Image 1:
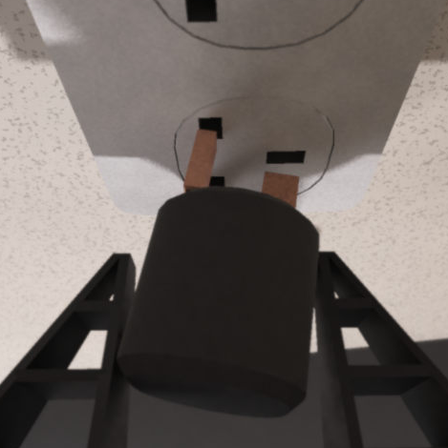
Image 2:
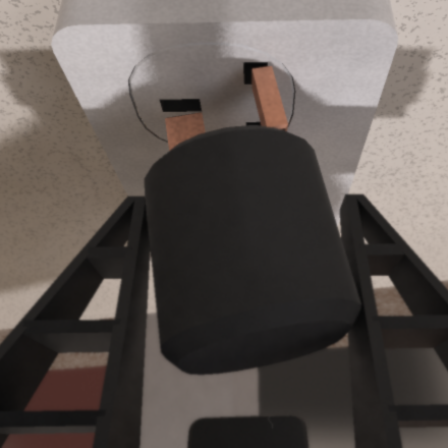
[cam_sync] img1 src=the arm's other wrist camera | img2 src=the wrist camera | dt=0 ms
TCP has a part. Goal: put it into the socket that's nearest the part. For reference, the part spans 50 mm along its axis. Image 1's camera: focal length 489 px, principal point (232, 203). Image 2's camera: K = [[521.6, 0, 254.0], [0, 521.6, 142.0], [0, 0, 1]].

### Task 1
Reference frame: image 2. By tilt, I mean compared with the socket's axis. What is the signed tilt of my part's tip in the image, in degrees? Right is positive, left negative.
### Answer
-10.4°
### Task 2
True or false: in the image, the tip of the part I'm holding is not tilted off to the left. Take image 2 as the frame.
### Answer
False
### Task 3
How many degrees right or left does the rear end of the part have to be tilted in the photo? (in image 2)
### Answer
10.4° left.
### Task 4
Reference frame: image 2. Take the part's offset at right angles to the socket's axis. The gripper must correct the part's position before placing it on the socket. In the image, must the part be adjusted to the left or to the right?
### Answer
To the left
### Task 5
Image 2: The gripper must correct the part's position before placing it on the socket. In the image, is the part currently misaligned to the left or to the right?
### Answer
To the right
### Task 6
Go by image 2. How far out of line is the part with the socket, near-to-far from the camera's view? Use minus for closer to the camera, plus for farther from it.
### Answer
-1.4 mm
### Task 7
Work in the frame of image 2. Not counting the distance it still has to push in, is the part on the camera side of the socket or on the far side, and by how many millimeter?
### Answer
On the camera side, 1.4 mm.
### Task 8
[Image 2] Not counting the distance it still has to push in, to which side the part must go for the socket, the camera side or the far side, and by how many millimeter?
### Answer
To the far side, 1.4 mm.
